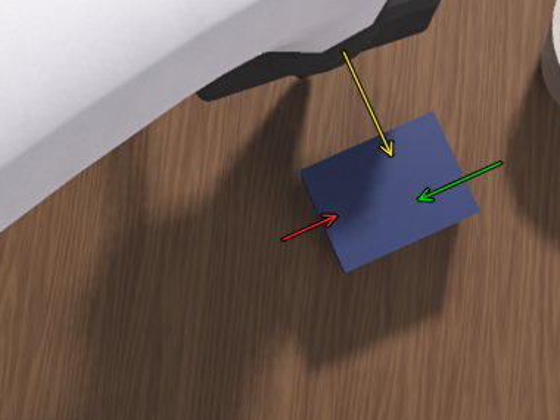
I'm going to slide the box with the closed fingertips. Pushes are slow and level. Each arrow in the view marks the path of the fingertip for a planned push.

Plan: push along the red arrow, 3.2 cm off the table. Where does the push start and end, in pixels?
From (282, 239) to (335, 215)

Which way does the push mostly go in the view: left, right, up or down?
right

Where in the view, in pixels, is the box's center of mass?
(385, 195)

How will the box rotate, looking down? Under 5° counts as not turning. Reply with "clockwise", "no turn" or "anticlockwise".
no turn
